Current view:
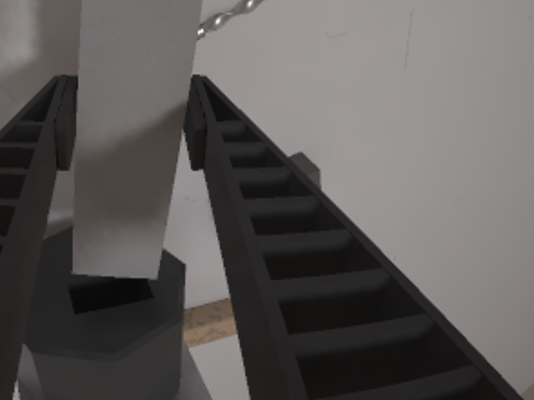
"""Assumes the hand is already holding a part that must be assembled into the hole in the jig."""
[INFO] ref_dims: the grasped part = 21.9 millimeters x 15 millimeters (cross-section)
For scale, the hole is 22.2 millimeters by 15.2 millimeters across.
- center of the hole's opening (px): [108, 287]
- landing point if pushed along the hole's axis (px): [117, 283]
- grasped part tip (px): [115, 255]
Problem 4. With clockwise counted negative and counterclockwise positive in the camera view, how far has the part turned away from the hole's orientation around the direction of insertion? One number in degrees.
-15°
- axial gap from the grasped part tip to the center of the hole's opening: 11.2 mm
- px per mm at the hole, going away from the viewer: 2.5
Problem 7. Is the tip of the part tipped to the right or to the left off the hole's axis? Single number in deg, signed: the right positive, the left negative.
-7
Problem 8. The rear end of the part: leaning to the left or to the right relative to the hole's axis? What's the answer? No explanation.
right
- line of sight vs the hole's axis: 43 degrees
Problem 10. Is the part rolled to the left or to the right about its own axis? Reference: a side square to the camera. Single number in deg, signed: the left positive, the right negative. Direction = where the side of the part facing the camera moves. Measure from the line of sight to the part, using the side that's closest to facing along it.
-3
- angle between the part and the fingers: 84 degrees
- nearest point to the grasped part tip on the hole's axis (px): [105, 259]
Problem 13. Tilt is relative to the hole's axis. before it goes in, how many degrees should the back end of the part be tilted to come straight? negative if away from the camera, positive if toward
-5°
